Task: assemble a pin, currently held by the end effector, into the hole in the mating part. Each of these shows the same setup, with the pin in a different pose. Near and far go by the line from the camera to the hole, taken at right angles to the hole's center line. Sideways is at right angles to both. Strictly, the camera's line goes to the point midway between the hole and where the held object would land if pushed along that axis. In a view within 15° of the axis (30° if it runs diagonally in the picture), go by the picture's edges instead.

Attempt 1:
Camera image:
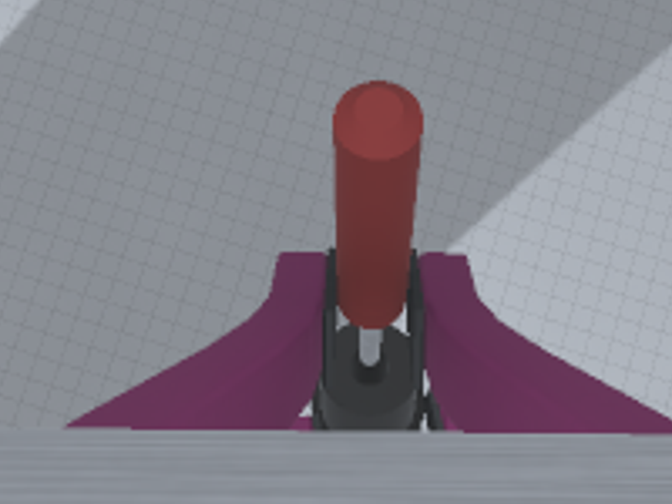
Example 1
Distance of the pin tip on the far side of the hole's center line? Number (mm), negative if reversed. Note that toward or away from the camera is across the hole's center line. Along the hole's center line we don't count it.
0.0
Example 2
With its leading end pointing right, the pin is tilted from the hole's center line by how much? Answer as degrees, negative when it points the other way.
0.0
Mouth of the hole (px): (369, 366)
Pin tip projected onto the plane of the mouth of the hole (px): (369, 366)
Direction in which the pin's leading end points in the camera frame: [0.00, 0.43, 0.90]

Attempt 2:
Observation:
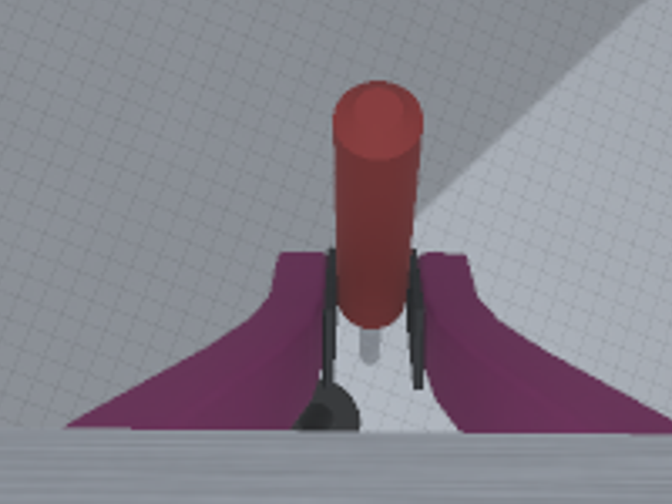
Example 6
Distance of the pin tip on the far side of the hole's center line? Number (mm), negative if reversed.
1.6
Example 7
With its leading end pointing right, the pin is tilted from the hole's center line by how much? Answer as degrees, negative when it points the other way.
9.2
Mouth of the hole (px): (316, 419)
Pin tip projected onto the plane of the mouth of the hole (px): (336, 420)
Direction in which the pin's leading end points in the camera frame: [0.00, 0.43, 0.90]

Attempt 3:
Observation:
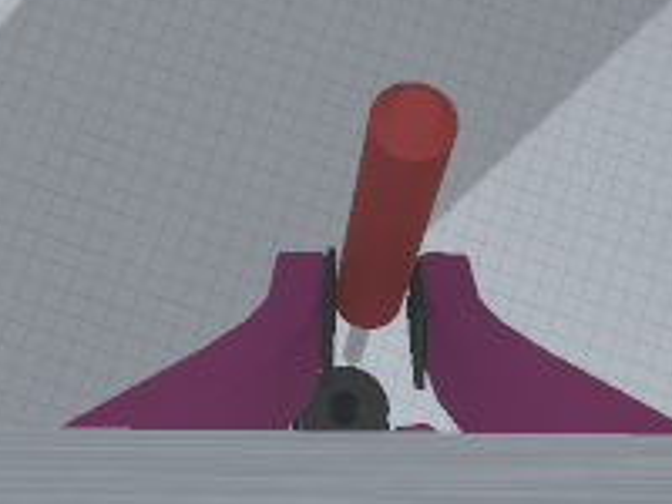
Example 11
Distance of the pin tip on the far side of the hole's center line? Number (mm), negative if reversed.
-1.5
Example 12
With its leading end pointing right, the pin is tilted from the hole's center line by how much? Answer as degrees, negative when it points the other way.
-2.9
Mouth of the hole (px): (344, 407)
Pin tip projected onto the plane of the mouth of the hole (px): (344, 417)
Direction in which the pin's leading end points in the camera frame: [-0.08, 0.43, 0.90]

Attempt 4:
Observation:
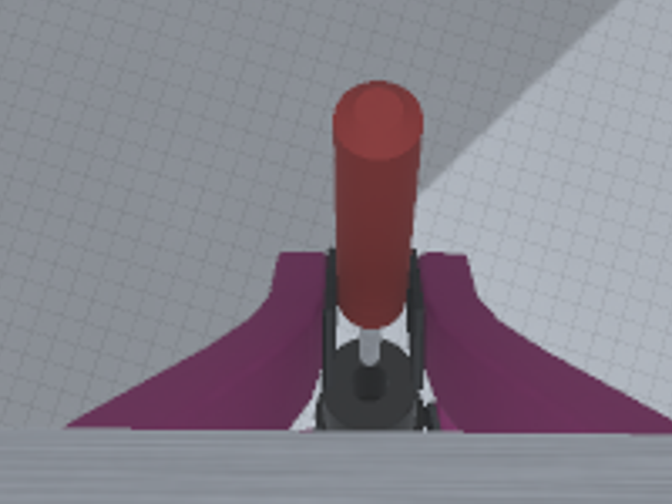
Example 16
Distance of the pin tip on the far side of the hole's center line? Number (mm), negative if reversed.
0.7
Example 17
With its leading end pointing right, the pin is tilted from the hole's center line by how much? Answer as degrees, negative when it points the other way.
-1.0
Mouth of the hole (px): (369, 382)
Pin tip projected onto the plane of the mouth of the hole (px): (369, 377)
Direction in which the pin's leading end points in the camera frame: [0.00, 0.43, 0.90]

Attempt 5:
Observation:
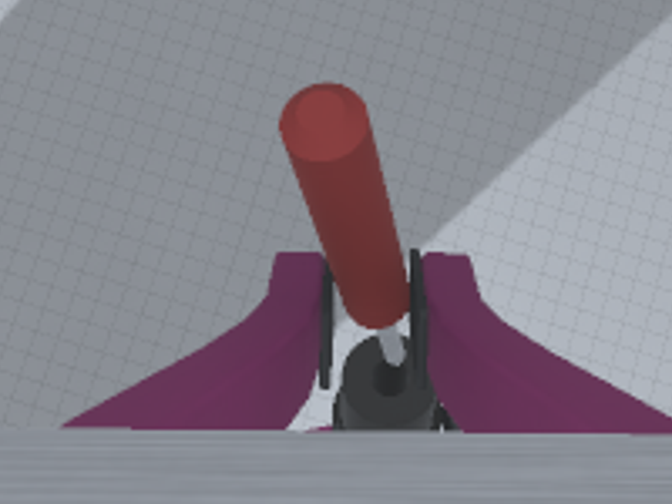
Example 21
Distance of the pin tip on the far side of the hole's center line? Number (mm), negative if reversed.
-0.5
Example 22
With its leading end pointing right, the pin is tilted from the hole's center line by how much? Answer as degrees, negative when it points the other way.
7.5
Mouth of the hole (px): (389, 378)
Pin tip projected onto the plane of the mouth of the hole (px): (396, 381)
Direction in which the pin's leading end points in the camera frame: [0.13, 0.43, 0.89]

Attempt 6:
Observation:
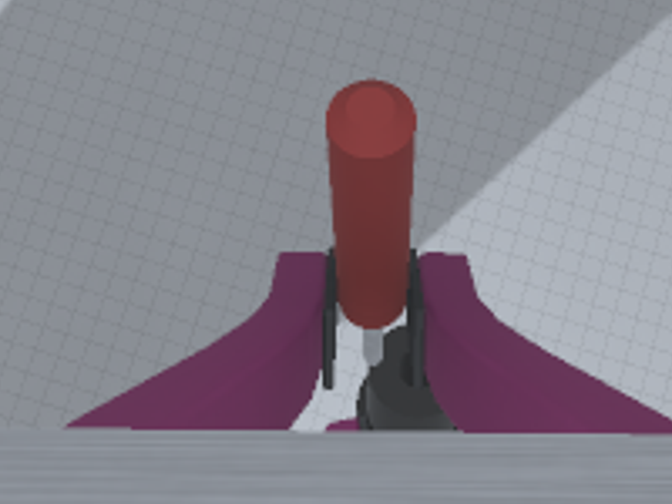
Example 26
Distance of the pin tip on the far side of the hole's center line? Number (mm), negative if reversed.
-0.9
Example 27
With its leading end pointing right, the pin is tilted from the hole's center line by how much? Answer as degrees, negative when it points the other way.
1.0
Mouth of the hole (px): (417, 368)
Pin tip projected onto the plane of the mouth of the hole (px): (373, 370)
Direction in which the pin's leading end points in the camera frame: [0.02, 0.44, 0.90]

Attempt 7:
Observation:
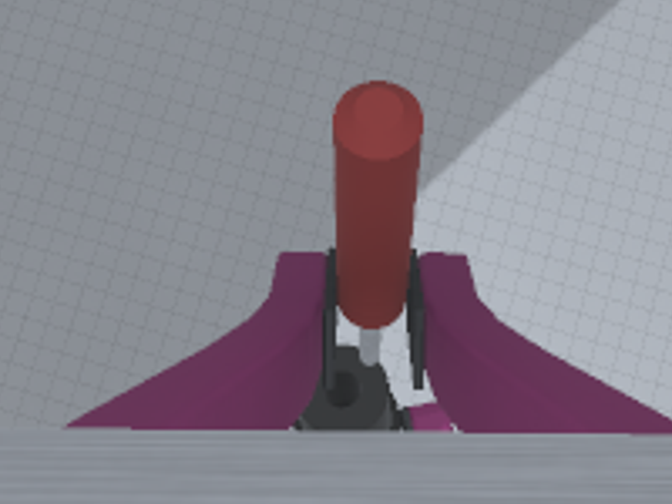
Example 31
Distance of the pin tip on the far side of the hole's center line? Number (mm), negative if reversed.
-0.6
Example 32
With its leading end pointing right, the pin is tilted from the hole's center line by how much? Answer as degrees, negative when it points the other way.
-2.4
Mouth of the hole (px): (341, 389)
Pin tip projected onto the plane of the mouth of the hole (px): (371, 389)
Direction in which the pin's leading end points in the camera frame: [0.00, 0.43, 0.90]

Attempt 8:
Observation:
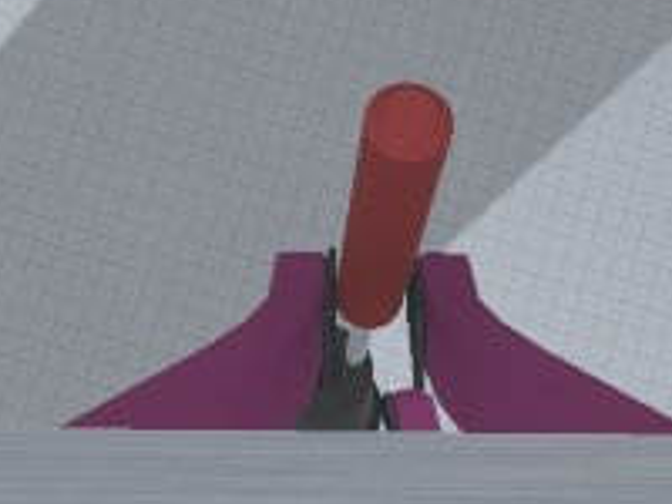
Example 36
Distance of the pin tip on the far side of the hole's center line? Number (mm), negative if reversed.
-0.2
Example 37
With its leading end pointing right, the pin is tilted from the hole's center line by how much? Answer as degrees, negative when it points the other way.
-4.3
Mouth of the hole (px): (323, 370)
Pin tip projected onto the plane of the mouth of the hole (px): (353, 370)
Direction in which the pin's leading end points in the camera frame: [-0.07, 0.43, 0.90]
